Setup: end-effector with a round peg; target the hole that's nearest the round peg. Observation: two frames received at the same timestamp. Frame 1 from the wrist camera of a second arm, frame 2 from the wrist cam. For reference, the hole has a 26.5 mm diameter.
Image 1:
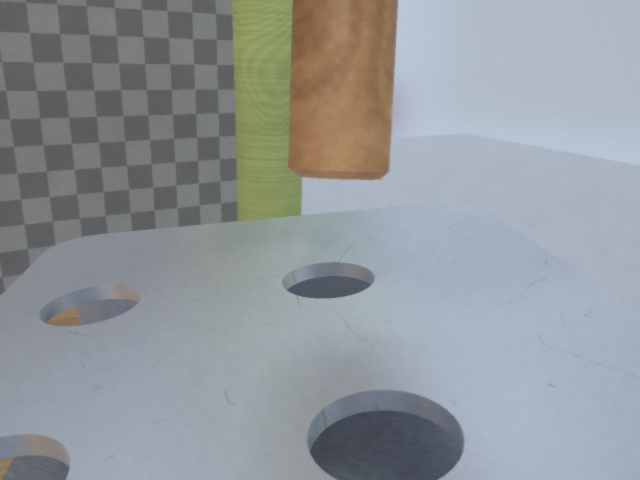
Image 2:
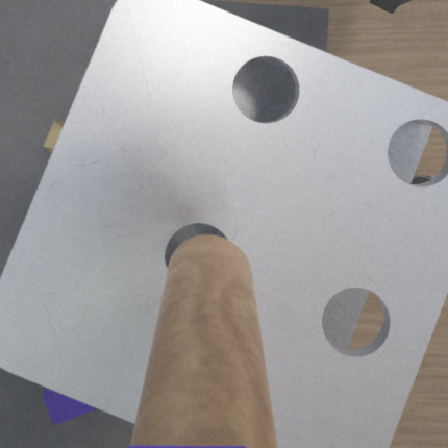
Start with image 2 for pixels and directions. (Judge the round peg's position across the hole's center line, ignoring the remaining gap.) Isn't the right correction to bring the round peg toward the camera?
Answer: No

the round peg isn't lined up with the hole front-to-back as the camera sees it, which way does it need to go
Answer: back, away from the camera

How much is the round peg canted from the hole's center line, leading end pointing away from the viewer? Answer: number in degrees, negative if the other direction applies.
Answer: -2.9

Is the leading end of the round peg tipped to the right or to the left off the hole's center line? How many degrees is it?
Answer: right, 11.5°
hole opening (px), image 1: (328,279)
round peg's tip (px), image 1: (338,177)
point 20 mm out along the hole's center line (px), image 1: (324,211)
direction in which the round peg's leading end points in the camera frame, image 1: [-0.03, 0.99, 0.15]
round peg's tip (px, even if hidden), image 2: (209,271)
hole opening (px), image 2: (198,257)
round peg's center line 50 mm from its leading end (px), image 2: (205,403)
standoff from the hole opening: 31 mm
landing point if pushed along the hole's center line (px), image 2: (197,237)
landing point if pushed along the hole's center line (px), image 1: (343,287)
